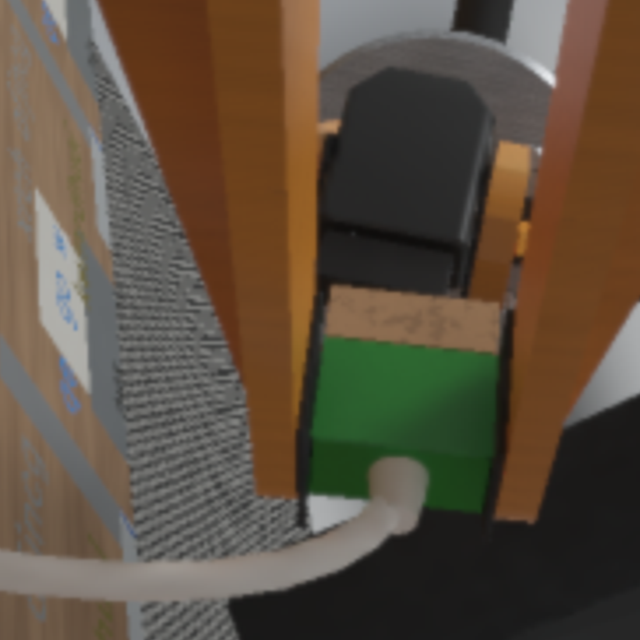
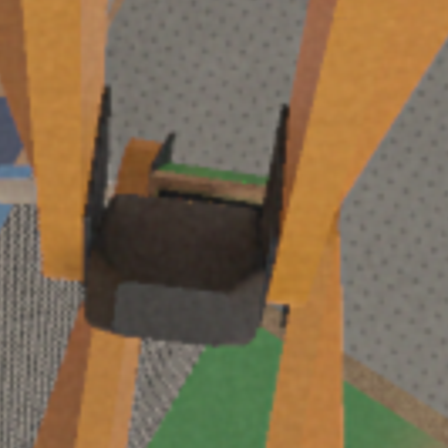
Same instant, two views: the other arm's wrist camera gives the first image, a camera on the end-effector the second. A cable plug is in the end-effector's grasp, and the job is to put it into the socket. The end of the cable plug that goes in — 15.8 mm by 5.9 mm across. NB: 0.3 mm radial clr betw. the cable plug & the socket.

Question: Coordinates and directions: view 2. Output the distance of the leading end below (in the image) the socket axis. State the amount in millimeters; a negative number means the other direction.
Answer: -0.4

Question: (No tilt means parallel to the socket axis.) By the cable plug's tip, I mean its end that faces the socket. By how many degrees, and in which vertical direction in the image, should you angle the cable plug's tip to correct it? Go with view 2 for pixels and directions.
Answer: 10° down

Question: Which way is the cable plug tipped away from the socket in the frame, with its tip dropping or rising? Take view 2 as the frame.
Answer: rising

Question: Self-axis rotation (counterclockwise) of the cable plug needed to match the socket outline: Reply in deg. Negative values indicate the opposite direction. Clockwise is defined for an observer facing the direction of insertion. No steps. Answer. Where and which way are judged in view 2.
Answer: -1

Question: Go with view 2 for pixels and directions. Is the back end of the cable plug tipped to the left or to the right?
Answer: right

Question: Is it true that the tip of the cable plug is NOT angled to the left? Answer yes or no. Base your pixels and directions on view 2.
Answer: no

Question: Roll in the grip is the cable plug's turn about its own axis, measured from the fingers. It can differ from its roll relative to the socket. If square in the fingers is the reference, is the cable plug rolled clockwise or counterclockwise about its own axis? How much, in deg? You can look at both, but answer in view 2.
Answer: 0°
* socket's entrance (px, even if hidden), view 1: (412, 324)
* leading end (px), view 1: (377, 302)
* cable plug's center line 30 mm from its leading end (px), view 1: (419, 121)
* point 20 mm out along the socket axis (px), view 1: (421, 214)
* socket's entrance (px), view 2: (218, 222)
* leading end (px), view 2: (182, 221)
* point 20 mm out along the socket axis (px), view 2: (203, 241)
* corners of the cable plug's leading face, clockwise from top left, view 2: (122, 192), (246, 206), (241, 249), (118, 236)
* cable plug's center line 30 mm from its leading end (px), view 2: (173, 298)
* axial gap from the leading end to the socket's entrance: 3.0 mm
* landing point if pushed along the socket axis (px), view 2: (184, 218)
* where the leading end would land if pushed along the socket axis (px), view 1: (375, 319)
